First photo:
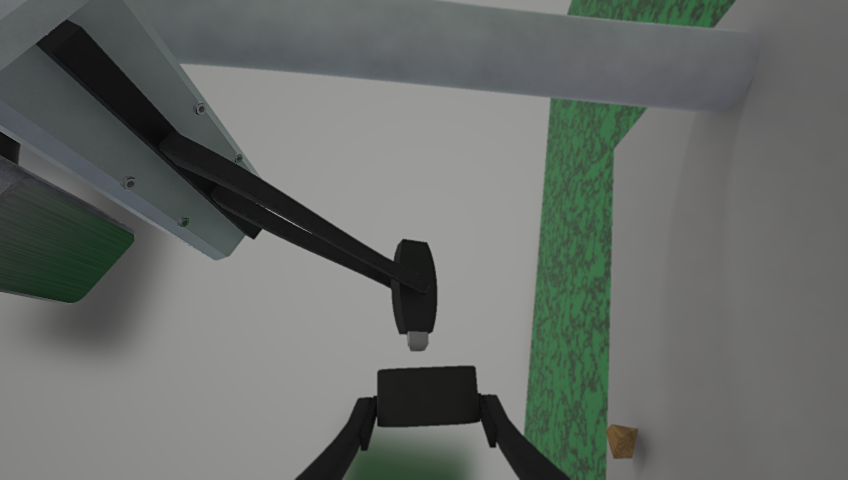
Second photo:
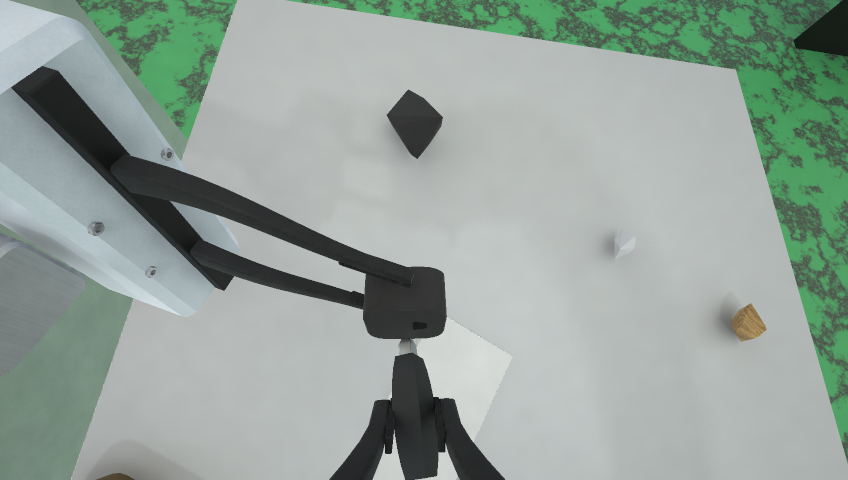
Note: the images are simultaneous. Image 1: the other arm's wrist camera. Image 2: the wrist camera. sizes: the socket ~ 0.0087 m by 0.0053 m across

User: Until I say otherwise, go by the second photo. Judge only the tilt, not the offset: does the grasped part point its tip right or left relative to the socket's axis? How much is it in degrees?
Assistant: left, 6 degrees

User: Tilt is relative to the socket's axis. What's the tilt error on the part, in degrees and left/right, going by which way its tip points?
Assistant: 6° left

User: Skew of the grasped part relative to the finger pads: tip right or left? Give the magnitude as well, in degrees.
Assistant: left, 6 degrees

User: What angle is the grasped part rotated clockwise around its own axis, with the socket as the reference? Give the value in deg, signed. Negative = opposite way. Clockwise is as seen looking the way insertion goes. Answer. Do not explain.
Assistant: -22

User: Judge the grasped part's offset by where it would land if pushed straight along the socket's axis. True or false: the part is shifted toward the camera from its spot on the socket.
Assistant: True

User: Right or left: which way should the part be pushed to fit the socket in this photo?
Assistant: It should be pushed to the right.

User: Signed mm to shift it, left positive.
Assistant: -4.3 mm

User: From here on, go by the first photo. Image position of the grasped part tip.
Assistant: [416, 350]

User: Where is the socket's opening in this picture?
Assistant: [424, 369]

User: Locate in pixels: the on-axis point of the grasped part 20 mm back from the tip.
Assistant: [414, 294]

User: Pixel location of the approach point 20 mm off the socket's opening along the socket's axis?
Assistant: [422, 311]

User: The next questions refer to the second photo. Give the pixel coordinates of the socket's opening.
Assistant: [419, 325]

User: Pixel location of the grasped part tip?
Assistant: [407, 340]

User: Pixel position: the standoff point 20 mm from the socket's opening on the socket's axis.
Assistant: [420, 384]

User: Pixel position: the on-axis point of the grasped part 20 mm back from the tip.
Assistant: [413, 401]

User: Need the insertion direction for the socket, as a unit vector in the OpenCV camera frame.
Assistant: [-0.02, -0.85, 0.52]

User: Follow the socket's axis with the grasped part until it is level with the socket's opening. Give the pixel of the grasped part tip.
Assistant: [407, 323]

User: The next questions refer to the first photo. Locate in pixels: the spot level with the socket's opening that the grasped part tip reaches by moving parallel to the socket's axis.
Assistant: [417, 368]

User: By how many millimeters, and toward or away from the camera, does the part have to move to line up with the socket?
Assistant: 4.4 mm away from the camera.

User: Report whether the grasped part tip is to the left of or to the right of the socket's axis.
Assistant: left
